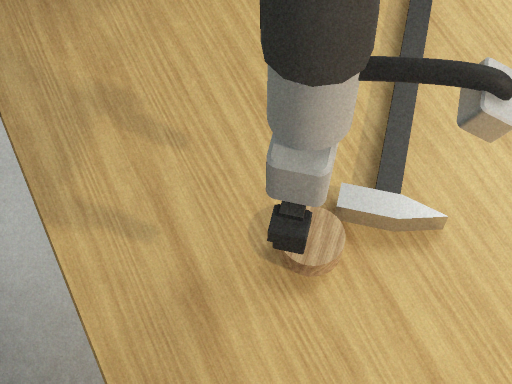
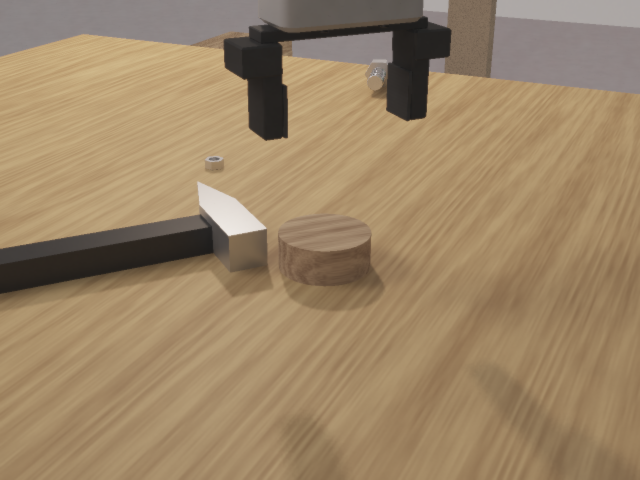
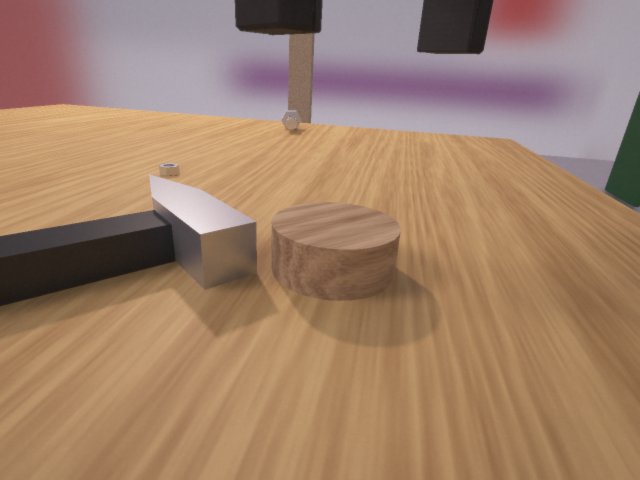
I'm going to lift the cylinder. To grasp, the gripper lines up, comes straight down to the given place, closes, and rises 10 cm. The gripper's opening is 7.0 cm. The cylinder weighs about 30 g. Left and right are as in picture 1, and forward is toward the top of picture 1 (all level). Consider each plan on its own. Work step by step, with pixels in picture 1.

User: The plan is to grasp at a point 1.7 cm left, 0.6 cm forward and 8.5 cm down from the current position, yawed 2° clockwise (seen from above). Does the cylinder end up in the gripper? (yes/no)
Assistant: Open fingertips: (265, 275) and (286, 202)
Their height above the table: 0.4 cm
Way in: clear.
The fingers overlap it by 1.7 cm from their tips.
They meet a corner or a slope.
That's too steep for friction to hold.
Answer: no

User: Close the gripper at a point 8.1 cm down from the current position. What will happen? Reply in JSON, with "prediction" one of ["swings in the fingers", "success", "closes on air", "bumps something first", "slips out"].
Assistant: Open fingertips: (287, 280) and (305, 206)
Their height above the table: 0.8 cm
Way in: clear.
The fingers overlap it by 1.4 cm from their tips.
Width at the pads: 5.3 cm
Once gripped, the pads press on it head-on.
Weight: about 30 g
Center of mass: (311, 241), 1.2 cm horizontally from the middle of where it's gripped
The pads can hold that.
Answer: {"prediction": "success"}

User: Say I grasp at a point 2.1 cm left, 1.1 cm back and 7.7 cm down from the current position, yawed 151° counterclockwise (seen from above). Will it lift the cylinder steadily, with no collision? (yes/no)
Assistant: Open fingertips: (241, 281) and (299, 224)
Their height above the table: 1.2 cm
Way in: a finger hits the cylinder at (310, 226).
Answer: no

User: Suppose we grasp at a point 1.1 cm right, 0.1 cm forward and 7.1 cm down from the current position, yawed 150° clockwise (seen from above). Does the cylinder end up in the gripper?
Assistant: Open fingertips: (297, 200) and (324, 273)
Their height above the table: 1.8 cm
Way in: clear.
The fingers overlap it by 0.4 cm from their tips.
Width at the pads: 5.3 cm
Once gripped, the pads press on it head-on.
Weight: about 30 g
Center of mass: (311, 241), 0.1 cm horizontally from the middle of where it's gripped
The pads can hold that.
Answer: Yes.
